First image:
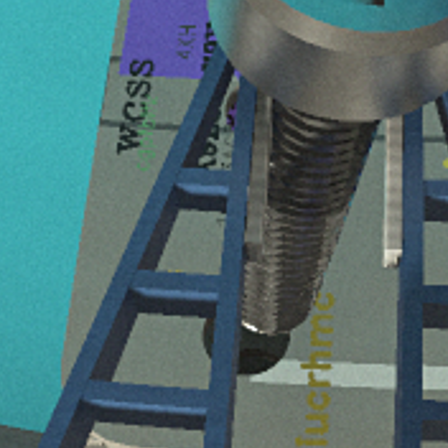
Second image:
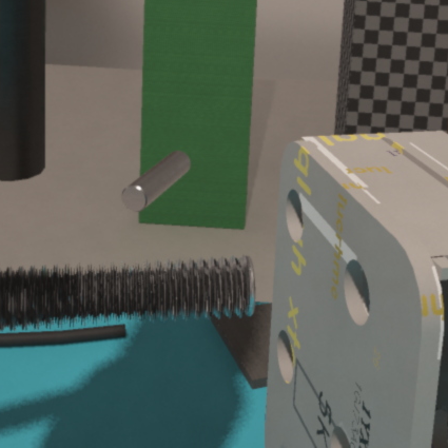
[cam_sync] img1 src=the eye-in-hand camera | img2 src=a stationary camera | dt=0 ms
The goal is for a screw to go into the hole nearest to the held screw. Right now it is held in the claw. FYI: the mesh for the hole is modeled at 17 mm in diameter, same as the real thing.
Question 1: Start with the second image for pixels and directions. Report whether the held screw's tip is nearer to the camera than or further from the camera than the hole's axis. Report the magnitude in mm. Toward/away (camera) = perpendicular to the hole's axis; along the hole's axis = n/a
3.5 mm further

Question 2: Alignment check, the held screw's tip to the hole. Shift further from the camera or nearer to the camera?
nearer

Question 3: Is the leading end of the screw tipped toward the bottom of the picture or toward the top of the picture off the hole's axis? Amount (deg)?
3° down

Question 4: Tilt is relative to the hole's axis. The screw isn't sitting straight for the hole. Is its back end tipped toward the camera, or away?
Away

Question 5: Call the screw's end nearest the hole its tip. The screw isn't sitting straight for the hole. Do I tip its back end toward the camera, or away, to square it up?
Toward

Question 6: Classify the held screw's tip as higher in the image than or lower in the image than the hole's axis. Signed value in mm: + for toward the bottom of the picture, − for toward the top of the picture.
-4.5

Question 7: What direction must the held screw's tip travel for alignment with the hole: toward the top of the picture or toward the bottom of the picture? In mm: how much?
4.5 mm down
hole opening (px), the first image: (246, 334)
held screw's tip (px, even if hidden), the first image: (270, 293)
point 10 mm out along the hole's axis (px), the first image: (244, 316)
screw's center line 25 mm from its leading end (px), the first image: (286, 232)
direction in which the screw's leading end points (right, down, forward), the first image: [-0.10, 0.62, 0.78]
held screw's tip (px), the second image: (250, 285)
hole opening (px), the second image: (356, 292)
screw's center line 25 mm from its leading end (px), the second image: (154, 290)
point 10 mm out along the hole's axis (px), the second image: (321, 295)
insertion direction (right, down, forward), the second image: [0.95, -0.01, 0.31]
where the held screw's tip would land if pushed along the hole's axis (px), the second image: (349, 275)
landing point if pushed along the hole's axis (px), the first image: (272, 346)
